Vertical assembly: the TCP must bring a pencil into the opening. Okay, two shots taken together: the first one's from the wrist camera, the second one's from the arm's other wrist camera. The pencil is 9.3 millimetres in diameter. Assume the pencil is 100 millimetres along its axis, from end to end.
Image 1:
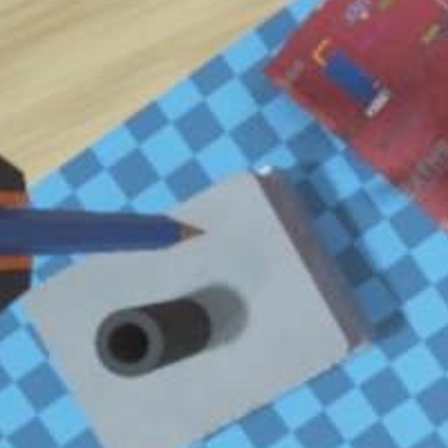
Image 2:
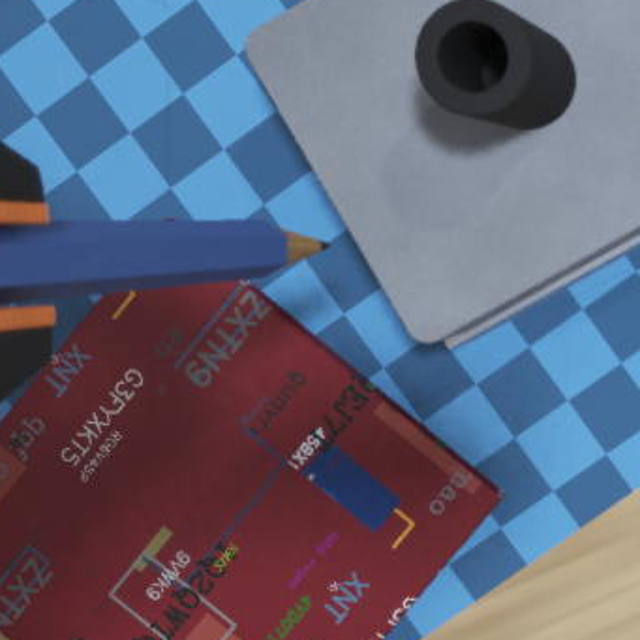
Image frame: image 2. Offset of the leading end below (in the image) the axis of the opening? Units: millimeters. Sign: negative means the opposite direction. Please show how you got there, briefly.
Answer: Leading end at (327, 245), opening at (473, 57)
Gap along the axis ≈ 4.3 mm
Pushed straight in, it lands at (339, 244)
Its miss has a component of 204.8 px toward the bottom of the picture
Scale that way ≈ 5.51 px/mm
Offset = 204.8 / 5.51 = 37.2 mm
Answer: 37.2
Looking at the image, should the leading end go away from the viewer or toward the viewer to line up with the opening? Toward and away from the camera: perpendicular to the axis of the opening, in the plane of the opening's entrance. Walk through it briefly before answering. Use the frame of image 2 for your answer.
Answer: Image 2: leading end at (327, 245), opening at (473, 57)
Image 1: leading end at (203, 232), opening at (128, 343)
Let g be the gap along the axis, d the offset away from image 2's camera, and s the offset downward in image 2
s ≈ 37.2 mm
In image 2 it looks 11.3 mm out along the axis: 0.36 g + 0.91 d - 0.23 s = 11.3
In image 1 it looks -26.2 mm out along the axis: 0.54 g - 0.77 d - 0.34 s = -26.2
Solving: g = 3.8 mm, d = 20.3 mm
Answer: Toward
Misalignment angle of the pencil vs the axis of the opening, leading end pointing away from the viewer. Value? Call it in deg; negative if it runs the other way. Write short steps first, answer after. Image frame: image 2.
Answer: If it were straight, the pencil would be seen about 26° from end-on
It's seen about 27° from end-on
Its tail end leans 27 - 26 = 1° away from the viewer, so its leading end points toward the viewer
Answer: -1
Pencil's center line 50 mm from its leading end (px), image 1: (95, 232)
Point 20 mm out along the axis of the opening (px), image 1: (84, 355)
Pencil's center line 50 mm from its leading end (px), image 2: (139, 255)
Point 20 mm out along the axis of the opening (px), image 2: (429, 38)
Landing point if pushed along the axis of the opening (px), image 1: (210, 232)
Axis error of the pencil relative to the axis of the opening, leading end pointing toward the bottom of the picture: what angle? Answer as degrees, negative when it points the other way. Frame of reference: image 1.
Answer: 0
